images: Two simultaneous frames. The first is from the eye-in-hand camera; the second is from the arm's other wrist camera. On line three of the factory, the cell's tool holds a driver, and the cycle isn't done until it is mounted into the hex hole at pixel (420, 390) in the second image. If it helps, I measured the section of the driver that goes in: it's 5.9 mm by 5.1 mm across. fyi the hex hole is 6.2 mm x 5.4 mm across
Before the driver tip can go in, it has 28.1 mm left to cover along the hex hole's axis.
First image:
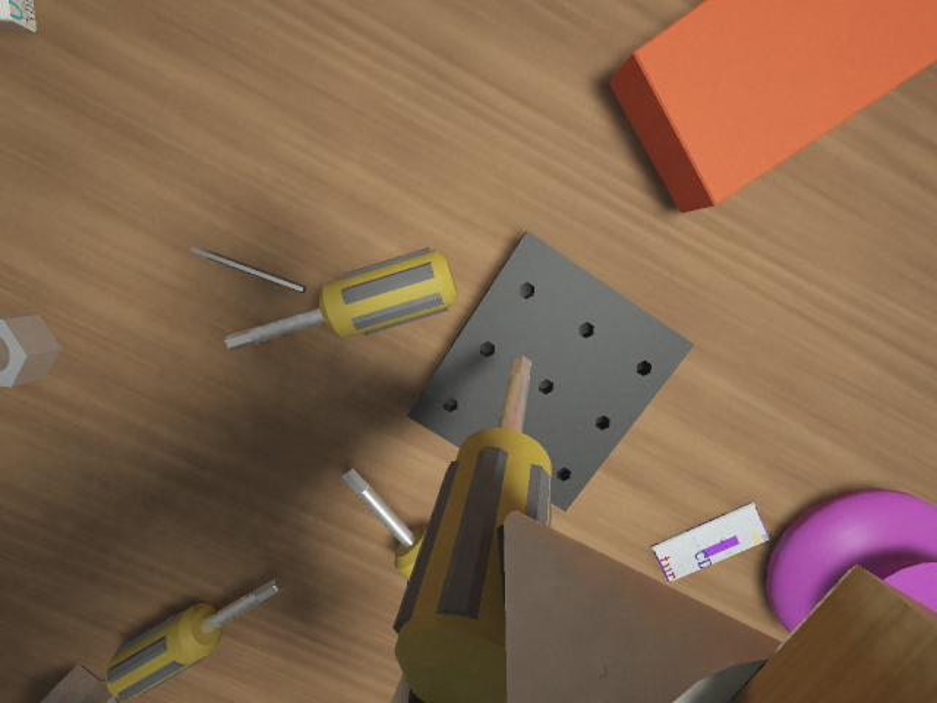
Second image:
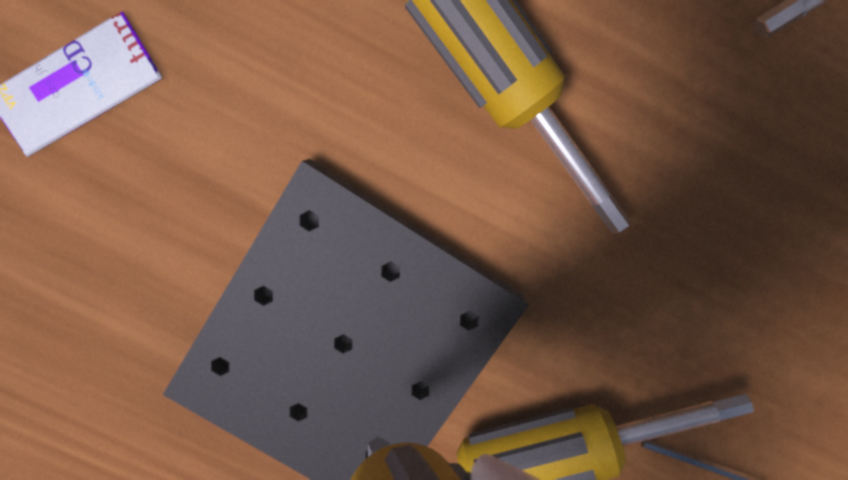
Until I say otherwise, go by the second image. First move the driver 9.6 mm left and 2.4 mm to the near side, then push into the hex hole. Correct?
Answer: No. That move goes the wrong way. Swing the driver's rear end 9° left and 20° to the far side, pivoting on its tip. Shift the driver 9.6 mm right and 2.4 mm to the near side. Then slide it straight in.
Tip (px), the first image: (522, 363)
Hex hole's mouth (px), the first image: (487, 349)
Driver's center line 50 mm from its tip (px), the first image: (498, 491)
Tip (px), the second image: (378, 448)
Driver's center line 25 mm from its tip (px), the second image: (391, 476)
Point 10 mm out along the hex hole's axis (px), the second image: (419, 407)
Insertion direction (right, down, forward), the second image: [0.02, -0.20, 0.98]
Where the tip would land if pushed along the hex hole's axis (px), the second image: (387, 394)
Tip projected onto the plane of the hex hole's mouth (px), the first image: (513, 345)

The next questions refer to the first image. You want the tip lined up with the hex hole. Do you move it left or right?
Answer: Left

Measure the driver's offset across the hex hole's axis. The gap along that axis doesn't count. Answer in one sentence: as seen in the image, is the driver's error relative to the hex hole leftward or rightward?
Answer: Its error is rightward.

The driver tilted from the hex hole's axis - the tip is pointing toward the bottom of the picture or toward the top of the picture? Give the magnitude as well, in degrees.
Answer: Up, 19°

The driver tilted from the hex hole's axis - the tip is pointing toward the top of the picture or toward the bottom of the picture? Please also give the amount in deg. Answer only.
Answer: Up, 19°
